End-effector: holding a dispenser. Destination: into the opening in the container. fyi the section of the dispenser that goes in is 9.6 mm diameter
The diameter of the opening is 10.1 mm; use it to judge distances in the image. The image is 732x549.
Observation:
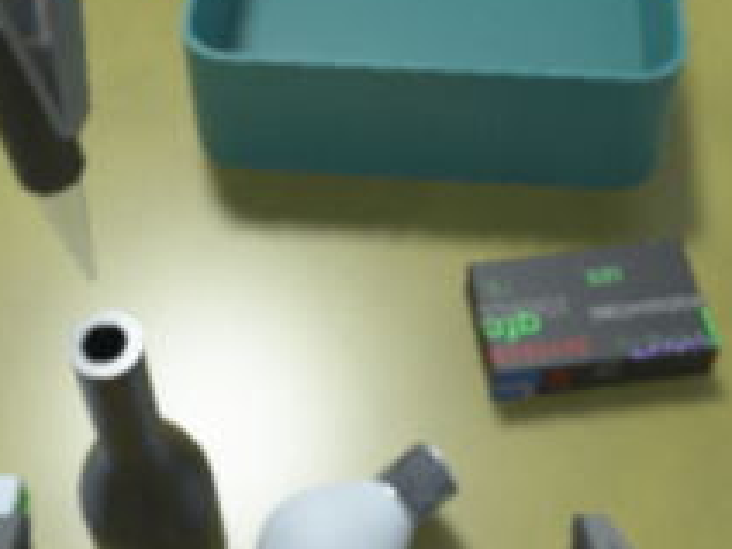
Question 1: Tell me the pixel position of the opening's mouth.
(104, 343)
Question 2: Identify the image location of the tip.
(91, 276)
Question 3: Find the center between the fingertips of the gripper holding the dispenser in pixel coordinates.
(25, 112)
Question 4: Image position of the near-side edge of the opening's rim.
(110, 363)
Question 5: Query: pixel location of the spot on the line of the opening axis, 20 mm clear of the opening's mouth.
(88, 289)
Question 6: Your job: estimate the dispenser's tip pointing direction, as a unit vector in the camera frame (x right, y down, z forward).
[0.08, 0.61, 0.79]
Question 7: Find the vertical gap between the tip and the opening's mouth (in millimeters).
27.5 mm
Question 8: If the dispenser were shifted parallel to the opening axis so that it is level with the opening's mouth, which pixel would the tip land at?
(113, 352)
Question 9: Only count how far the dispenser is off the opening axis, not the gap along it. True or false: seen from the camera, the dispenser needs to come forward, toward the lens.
False
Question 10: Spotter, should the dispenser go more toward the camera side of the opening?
No
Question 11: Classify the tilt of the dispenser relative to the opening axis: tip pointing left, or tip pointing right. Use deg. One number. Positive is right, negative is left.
+2
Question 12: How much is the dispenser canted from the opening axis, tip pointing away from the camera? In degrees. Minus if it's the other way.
+3
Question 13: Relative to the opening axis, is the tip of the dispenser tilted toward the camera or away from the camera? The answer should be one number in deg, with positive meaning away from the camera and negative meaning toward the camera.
+3
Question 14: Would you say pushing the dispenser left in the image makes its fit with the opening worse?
No
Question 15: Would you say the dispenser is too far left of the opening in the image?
No
